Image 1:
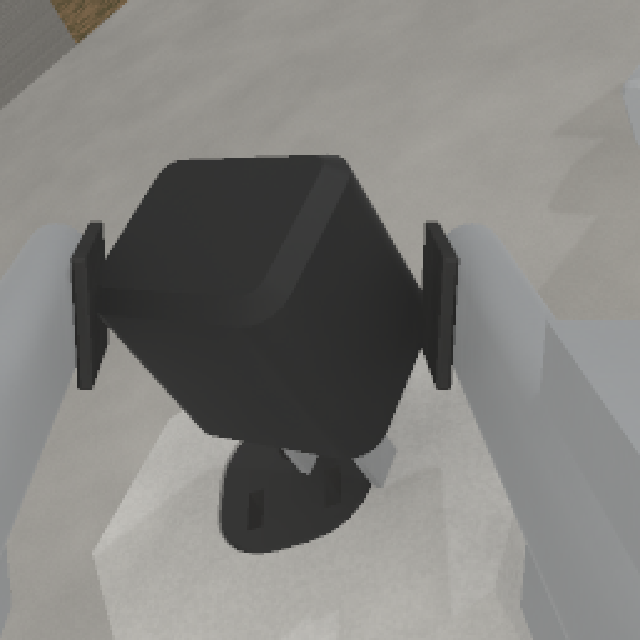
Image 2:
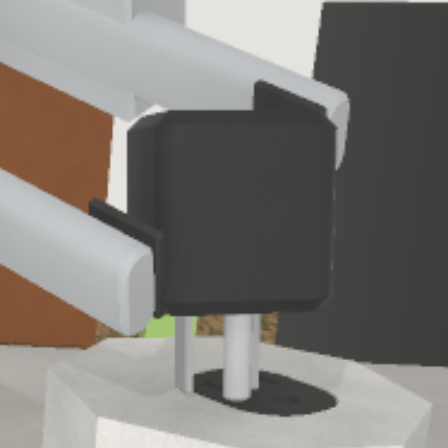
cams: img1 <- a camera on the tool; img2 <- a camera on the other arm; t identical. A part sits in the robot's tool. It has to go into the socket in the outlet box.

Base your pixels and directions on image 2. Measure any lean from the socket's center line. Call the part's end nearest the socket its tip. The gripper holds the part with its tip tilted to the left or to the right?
The tip is tilted to the right.

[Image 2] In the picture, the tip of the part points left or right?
right

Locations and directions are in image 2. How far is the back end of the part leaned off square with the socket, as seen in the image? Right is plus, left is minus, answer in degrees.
-7°

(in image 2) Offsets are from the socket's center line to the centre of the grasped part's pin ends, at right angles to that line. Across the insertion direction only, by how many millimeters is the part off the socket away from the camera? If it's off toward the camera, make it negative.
-11 mm

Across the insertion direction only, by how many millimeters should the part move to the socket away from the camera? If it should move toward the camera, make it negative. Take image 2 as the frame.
+11 mm

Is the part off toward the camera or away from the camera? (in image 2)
toward the camera

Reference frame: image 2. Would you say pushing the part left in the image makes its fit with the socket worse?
Yes

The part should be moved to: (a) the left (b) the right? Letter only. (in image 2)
b

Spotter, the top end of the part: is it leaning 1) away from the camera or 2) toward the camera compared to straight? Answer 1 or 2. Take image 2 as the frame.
1

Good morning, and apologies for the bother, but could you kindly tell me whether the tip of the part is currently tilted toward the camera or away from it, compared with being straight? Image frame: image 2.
Toward

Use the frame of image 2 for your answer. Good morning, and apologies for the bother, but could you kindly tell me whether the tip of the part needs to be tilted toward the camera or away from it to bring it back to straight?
Away
